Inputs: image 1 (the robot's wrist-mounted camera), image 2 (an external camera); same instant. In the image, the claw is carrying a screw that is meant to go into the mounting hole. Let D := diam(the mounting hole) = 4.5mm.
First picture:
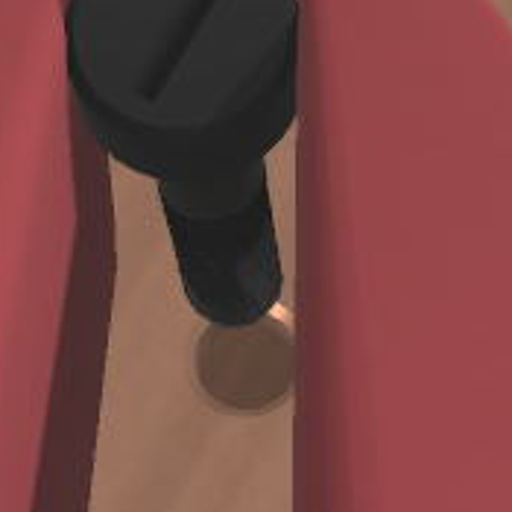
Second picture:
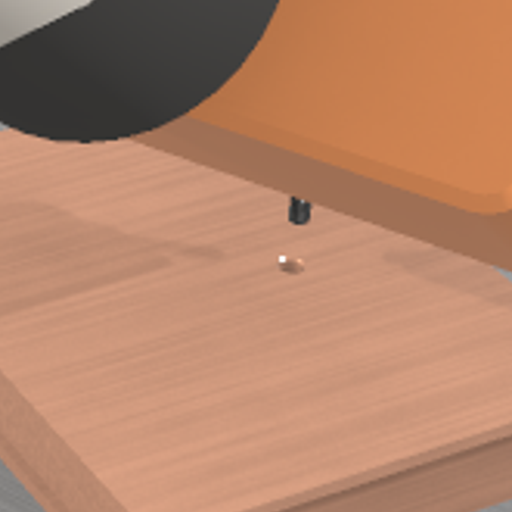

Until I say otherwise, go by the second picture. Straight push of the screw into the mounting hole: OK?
Yes. It's lined up and straight, so slide it straight in.
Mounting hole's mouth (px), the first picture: (245, 356)
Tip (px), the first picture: (233, 282)
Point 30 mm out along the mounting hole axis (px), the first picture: (190, 88)
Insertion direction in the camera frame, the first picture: [0.02, 0.38, 0.93]
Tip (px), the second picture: (298, 219)
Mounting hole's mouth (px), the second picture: (291, 264)
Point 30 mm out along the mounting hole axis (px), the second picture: (311, 123)
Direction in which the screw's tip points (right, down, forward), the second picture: [-0.02, 0.86, 0.52]
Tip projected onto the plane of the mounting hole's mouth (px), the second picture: (291, 265)
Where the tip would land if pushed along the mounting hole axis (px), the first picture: (248, 355)
